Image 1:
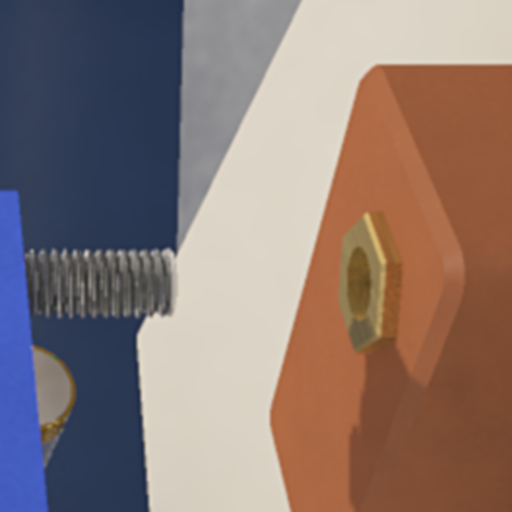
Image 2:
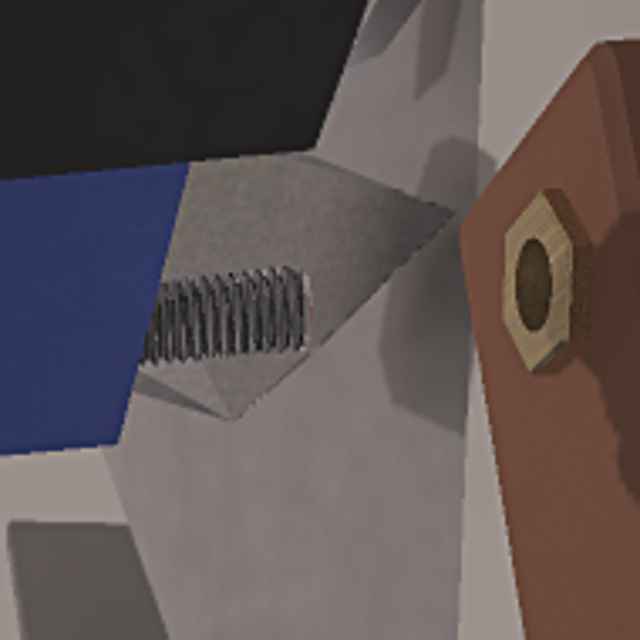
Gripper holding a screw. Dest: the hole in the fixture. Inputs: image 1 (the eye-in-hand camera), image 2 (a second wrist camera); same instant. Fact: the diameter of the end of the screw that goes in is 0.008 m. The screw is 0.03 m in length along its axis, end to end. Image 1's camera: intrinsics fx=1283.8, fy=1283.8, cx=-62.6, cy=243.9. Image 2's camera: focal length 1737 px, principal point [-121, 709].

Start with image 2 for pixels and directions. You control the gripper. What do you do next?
It's lined up and straight, so guide it straight in.
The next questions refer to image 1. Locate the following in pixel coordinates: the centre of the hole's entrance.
[358, 283]
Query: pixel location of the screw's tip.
[171, 283]
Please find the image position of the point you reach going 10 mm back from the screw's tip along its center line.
[83, 283]
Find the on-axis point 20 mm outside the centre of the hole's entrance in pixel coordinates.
[182, 283]
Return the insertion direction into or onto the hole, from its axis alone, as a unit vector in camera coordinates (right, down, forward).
[1.00, 0.00, 0.00]
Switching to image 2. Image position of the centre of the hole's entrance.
[533, 285]
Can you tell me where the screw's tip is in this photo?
[301, 308]
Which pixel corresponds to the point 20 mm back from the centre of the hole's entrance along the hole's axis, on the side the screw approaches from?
[315, 306]
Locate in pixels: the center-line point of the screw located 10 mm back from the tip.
[192, 319]
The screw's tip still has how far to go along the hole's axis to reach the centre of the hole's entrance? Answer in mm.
21.3 mm
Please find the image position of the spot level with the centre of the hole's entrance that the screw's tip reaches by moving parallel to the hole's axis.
[533, 285]
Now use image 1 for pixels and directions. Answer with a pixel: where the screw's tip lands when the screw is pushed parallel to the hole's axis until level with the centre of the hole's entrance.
[358, 283]
